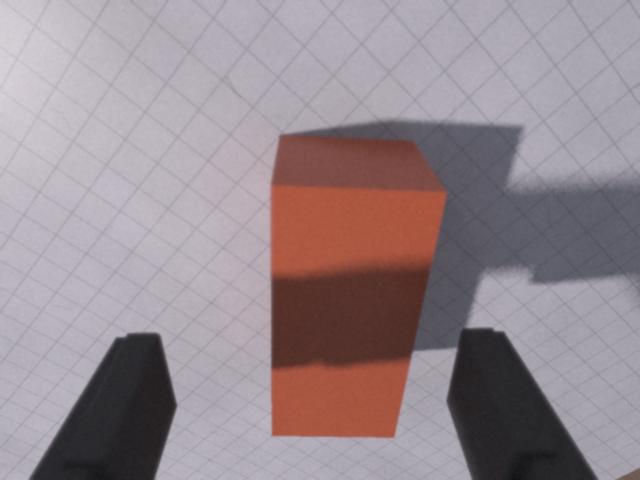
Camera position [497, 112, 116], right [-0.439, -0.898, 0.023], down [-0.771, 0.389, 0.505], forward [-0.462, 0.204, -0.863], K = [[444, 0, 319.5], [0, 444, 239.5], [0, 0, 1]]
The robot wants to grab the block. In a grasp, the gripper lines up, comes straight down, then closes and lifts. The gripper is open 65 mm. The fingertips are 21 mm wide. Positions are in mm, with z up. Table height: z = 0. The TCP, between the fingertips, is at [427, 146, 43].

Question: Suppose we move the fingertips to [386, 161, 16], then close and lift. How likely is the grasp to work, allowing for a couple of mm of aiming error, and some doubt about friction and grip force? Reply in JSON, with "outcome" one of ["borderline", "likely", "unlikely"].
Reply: {"outcome": "likely"}
